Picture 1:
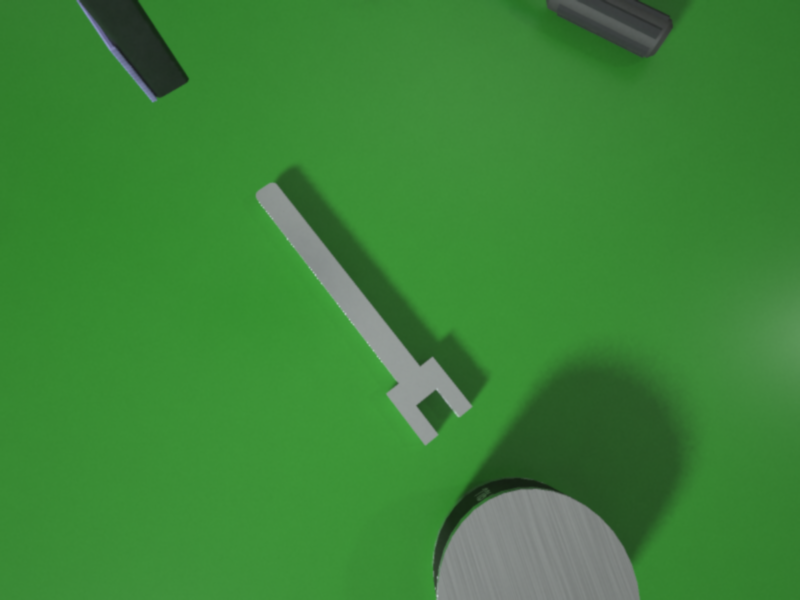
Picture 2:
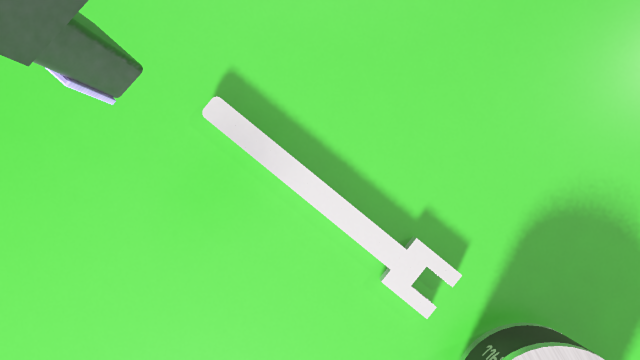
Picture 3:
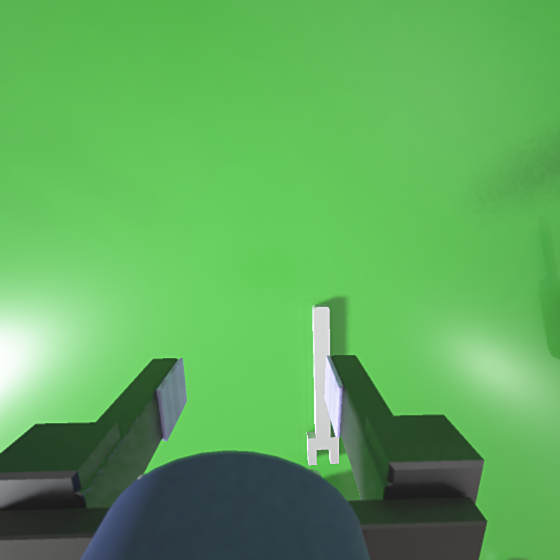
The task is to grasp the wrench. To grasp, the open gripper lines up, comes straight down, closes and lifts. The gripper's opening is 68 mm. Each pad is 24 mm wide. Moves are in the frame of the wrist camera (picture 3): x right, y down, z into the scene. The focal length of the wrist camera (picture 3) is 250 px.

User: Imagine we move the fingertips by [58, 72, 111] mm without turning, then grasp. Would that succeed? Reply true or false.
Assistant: false
